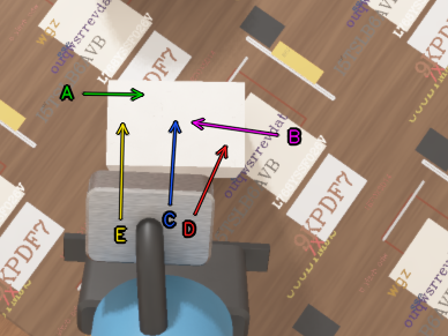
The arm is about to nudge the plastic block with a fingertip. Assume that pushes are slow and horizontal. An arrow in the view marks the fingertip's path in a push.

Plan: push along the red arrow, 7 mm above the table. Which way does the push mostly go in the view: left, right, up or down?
up

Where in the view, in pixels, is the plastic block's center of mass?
(175, 131)

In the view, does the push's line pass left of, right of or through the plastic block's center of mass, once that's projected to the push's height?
Right of it

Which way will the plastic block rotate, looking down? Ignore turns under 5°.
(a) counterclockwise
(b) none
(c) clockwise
a
